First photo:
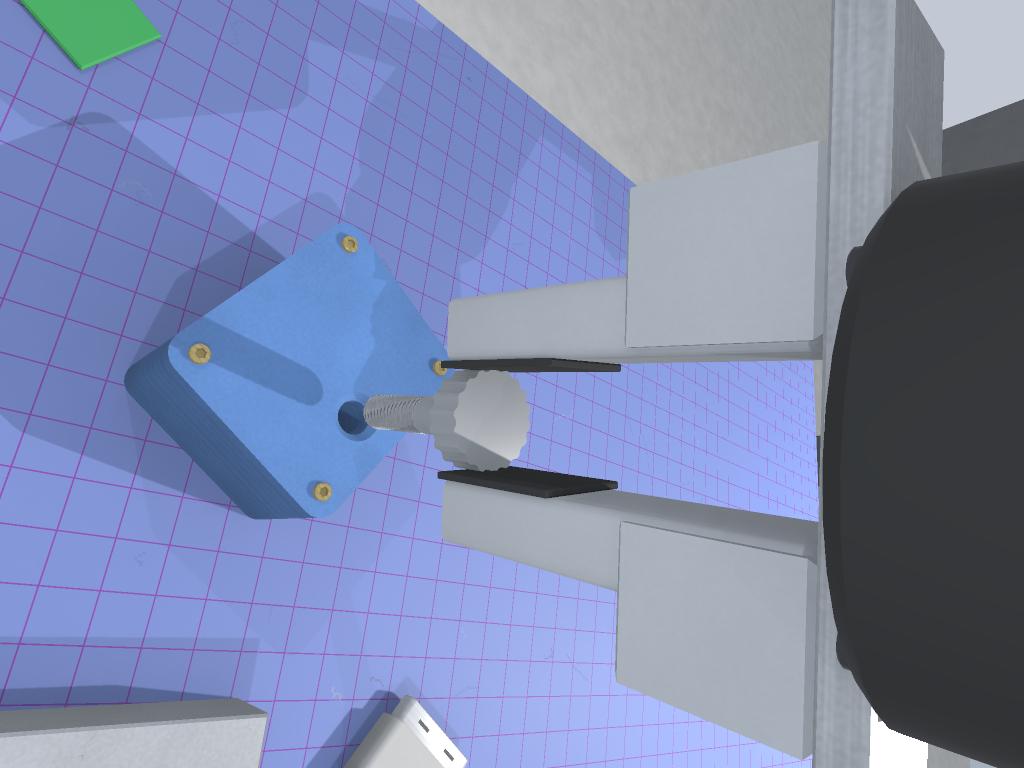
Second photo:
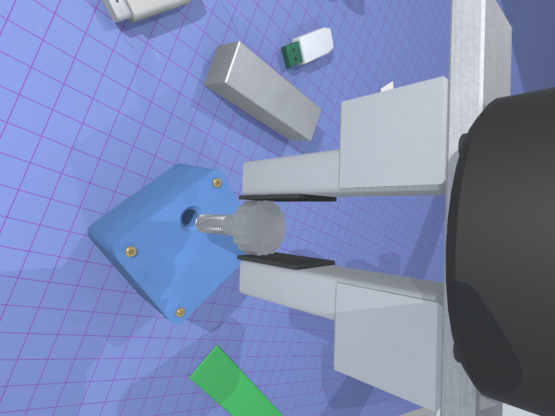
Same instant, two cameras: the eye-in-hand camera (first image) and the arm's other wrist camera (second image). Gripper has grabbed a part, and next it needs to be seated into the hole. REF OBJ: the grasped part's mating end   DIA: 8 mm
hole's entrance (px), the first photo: [357, 416]
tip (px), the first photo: [377, 411]
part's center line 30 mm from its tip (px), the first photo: [462, 417]
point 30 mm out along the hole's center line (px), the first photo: [433, 398]
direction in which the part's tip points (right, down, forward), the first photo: [-0.70, -0.02, 0.71]
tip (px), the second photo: [203, 223]
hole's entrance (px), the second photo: [192, 219]
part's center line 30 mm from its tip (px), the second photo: [249, 226]
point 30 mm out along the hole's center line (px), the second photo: [233, 235]
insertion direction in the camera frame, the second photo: [-0.69, -0.19, 0.70]
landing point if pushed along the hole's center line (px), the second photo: [191, 219]
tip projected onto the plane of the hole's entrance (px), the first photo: [357, 416]
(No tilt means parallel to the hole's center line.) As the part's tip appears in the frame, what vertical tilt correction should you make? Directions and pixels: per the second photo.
Tip tilted up
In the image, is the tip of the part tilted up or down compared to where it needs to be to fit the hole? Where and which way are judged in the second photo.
down
